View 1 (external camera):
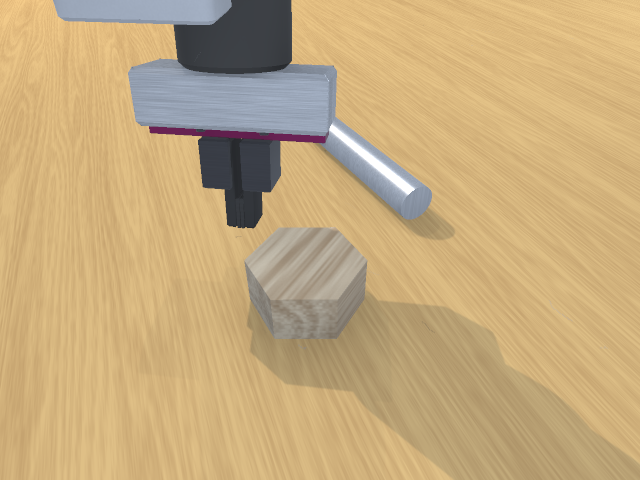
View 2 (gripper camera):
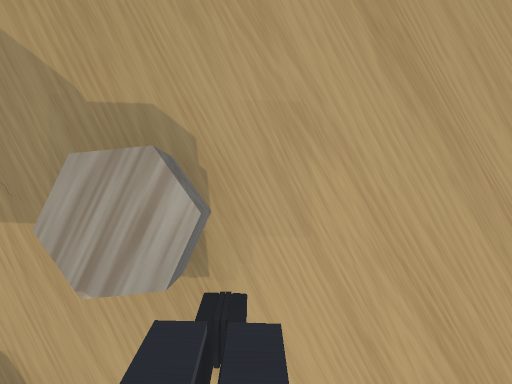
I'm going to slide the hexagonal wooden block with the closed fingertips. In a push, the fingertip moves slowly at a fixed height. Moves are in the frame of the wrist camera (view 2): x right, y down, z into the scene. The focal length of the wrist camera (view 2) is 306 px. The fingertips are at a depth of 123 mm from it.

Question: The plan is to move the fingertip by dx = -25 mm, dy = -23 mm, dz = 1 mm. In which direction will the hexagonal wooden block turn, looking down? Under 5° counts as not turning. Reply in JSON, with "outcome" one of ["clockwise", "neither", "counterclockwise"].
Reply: {"outcome": "neither"}
